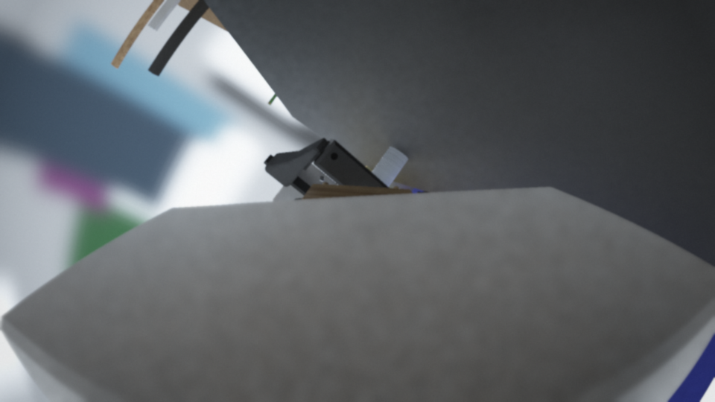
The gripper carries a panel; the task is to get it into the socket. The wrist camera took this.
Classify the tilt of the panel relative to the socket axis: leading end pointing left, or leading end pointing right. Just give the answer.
Right
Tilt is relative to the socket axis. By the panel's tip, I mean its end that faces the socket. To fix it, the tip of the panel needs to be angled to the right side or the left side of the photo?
It needs to be angled to the left side.
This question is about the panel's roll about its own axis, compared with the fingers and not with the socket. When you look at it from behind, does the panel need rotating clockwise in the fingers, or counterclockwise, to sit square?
counterclockwise
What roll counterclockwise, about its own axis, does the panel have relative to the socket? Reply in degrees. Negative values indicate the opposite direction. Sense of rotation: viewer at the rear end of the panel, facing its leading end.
38.4
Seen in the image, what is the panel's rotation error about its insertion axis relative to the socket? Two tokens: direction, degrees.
anticlockwise 38.4
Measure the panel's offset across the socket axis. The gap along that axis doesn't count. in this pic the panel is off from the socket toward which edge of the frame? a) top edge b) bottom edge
b
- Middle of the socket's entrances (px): (360, 178)
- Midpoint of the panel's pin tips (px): (360, 187)
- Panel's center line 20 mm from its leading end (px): (361, 195)
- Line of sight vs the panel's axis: 12.8°
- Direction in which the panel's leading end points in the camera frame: [0.00, -0.27, 0.96]
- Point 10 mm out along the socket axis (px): (363, 181)
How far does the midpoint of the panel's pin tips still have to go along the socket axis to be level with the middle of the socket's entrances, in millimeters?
Hard to tell from nearly end-on: probably 0 to 15 mm. A side view would settle it.
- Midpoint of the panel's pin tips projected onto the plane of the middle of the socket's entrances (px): (359, 185)
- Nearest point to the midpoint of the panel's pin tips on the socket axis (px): (361, 179)
